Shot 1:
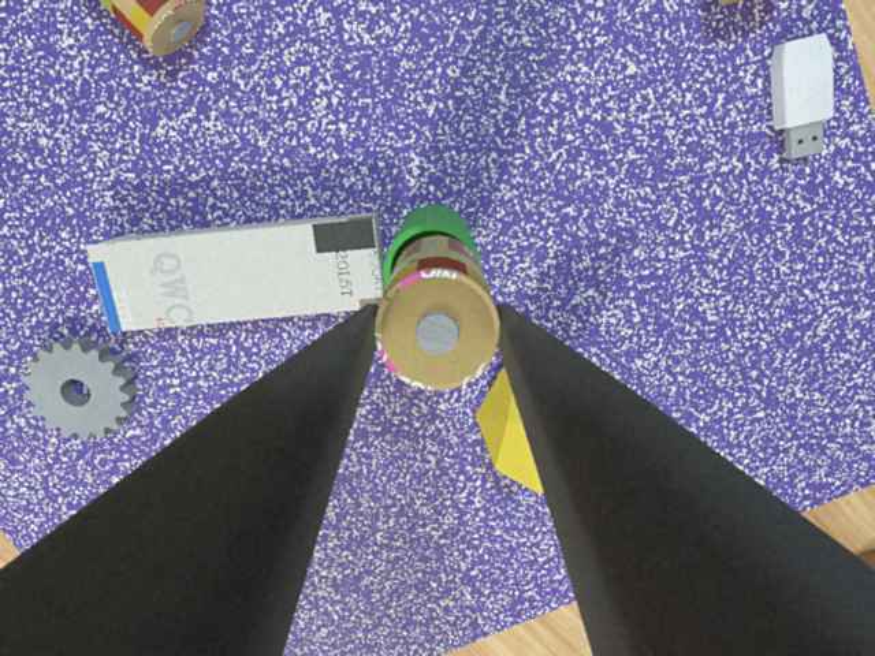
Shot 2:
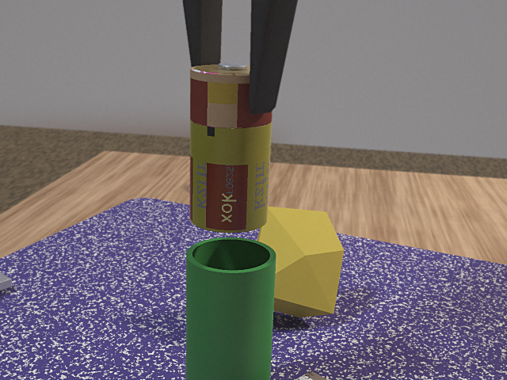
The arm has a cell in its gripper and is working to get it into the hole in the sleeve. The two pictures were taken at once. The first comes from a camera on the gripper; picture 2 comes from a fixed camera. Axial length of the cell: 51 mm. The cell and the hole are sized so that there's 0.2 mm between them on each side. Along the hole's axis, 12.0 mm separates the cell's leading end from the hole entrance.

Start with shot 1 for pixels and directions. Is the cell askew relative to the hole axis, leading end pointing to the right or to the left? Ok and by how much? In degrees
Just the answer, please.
0.3° right
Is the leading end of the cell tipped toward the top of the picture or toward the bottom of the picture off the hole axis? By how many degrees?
0.2° down
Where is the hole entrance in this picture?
[432, 273]
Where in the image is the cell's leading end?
[438, 280]
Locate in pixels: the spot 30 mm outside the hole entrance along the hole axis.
[431, 296]
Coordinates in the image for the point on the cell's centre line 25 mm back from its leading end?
[437, 302]
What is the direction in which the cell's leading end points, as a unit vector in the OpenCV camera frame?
[0.00, -0.29, 0.96]
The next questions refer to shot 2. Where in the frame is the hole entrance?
[231, 253]
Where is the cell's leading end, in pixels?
[228, 219]
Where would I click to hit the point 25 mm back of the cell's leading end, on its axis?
[230, 146]
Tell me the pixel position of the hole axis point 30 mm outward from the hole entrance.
[233, 168]
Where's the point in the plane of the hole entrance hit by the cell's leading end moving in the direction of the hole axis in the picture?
[227, 252]
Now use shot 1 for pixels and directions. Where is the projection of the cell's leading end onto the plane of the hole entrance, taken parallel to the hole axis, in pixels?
[438, 272]
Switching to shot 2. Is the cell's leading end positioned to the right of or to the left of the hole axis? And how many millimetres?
1 mm left
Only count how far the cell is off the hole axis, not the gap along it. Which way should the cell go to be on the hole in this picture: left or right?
right
